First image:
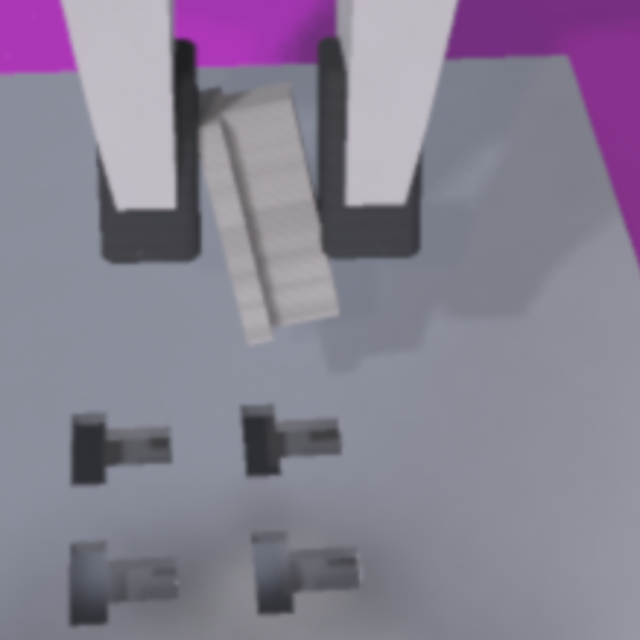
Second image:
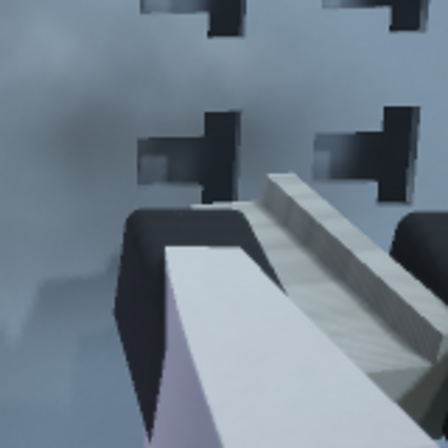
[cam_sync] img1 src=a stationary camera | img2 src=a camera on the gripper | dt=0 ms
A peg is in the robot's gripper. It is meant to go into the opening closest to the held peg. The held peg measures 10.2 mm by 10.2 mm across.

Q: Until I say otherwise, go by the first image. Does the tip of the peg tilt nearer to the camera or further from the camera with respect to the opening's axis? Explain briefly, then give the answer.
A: If it were straight, the peg would be seen about 48° from end-on
It's seen about 62° from end-on
Its back end leans 62 - 48 = 14° further from the camera, so its tip points nearer to the camera
=> Nearer
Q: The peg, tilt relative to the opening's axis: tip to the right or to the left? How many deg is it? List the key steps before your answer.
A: Tip at (293, 313)
20 mm back along its center line: (254, 149)
If it were straight, that would be at (296, 168)
The difference has a component of 42.8 px to the left
At about 9.58 px/mm, that's 42.8 / 9.58 = 4.5 mm
Its back end leans asin(4.5 / 20) = 13° that way, so its tip points to the right
=> 13 degrees right
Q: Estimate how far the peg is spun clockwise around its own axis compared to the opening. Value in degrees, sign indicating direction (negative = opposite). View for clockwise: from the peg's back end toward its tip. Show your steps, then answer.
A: Across its tip, its midline runs from (248, 322) to (339, 304)
Matched to the opening, that would run from (248, 323) to (338, 303)
So it's rolled about 2° clockwise
=> 2
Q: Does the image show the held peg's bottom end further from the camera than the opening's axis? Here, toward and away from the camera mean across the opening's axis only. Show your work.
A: The first image: tip at (293, 313), opening at (292, 438)
The second image: tip at (234, 222), opening at (188, 162)
Let g be the gap along the axis, d the offset away from the first image's camera, and s the offset to the right in the first image
s ≈ -0.2 mm
In the first image it looks 13.6 mm out along the axis: 0.7 g + 0.71 d = 13.6
In the second image it looks 1.3 mm across the axis (down is positive): 0.79 d + 0.61 s = 1.3
Solving: g = 17.6 mm, d = 1.8 mm
=> Yes
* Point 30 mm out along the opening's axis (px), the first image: (296, 236)
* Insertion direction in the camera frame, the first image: [-0.02, 0.78, 0.63]
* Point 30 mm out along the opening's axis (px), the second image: (279, 244)
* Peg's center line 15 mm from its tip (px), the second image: (319, 311)
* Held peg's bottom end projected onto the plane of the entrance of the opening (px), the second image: (187, 177)
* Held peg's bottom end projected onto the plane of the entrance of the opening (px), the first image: (291, 427)
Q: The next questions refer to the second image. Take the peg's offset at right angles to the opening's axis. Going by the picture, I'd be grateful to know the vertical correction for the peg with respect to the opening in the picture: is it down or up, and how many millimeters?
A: Up, 1.8 mm
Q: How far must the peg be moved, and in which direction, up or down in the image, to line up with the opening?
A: 1.8 mm up
